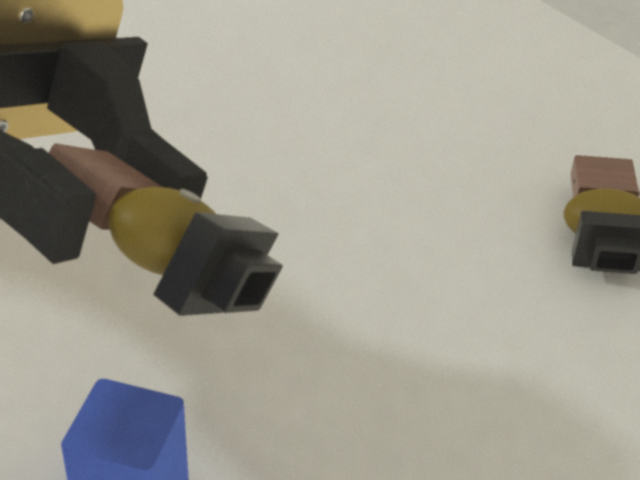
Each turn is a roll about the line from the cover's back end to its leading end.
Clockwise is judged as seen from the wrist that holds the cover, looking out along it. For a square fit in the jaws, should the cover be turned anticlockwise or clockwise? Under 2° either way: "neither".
Clockwise
